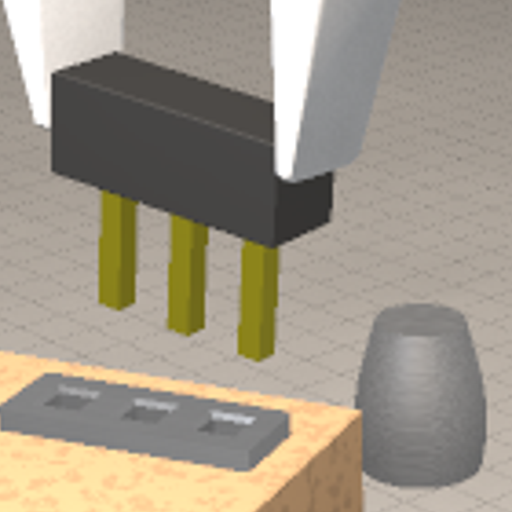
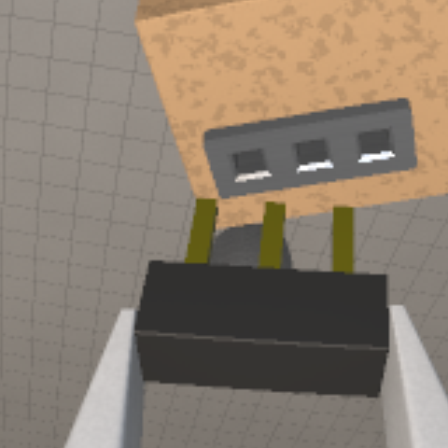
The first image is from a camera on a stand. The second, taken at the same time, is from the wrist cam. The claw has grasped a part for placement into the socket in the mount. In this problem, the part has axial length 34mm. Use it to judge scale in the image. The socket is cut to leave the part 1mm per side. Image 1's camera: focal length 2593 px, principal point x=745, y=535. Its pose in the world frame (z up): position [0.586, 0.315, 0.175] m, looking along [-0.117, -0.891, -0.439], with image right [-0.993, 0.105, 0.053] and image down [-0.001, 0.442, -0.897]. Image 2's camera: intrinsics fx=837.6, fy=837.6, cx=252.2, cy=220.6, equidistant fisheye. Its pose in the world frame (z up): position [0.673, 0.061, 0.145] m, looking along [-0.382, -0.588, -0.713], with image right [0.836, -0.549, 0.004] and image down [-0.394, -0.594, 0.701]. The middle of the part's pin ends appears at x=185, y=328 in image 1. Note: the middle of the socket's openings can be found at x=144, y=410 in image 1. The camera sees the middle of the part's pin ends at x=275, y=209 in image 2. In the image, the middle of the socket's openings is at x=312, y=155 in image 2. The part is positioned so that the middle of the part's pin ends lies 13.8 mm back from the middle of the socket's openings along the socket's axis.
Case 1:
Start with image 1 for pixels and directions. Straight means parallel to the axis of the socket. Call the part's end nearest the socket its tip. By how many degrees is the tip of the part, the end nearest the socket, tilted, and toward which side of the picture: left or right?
4° to the left

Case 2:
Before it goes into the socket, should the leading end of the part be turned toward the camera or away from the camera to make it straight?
toward

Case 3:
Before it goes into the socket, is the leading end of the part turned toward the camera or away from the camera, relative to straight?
away

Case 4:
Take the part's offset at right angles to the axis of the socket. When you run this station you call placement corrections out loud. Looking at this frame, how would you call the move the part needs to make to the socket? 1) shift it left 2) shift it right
1

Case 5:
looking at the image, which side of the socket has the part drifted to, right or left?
right

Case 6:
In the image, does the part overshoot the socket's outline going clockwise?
Yes.

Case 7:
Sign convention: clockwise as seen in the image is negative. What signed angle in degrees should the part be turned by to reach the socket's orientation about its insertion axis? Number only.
12

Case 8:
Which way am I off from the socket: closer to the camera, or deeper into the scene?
Closer to the camera.

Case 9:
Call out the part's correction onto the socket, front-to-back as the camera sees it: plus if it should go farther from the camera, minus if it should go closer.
+3.9 mm
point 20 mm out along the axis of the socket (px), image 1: x=137, y=278
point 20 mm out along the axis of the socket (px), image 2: x=318, y=230
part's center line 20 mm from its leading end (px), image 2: x=267, y=296
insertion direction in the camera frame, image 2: [0.00, -0.70, 0.71]
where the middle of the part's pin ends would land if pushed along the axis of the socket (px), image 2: x=273, y=158
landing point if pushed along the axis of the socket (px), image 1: x=189, y=419
